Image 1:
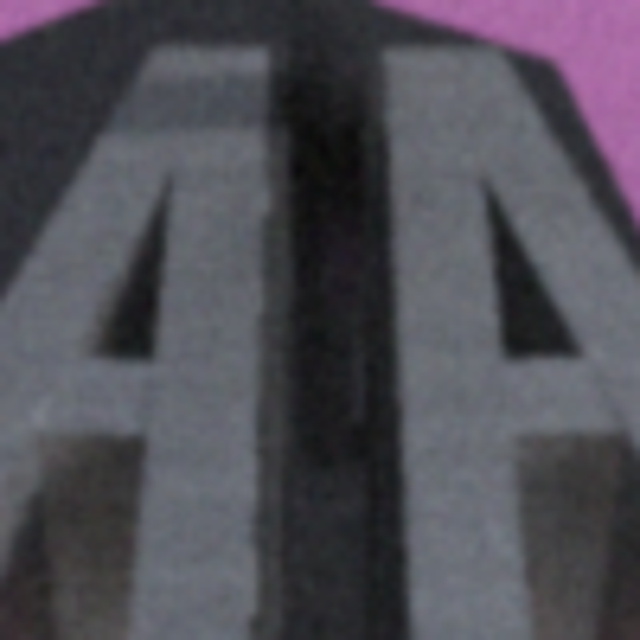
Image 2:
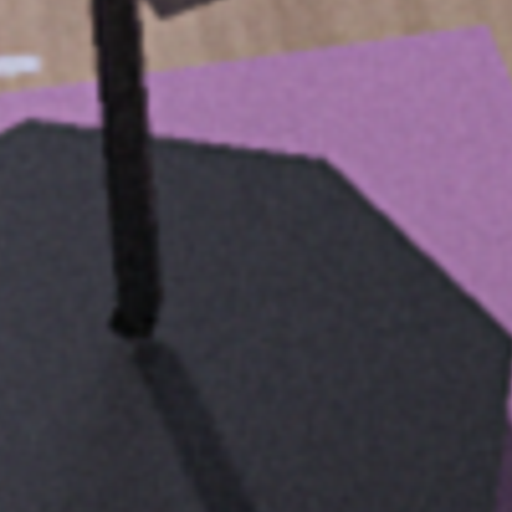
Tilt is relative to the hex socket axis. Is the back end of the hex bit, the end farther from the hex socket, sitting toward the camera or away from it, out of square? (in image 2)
Away from it
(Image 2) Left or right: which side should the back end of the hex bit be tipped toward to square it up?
Right
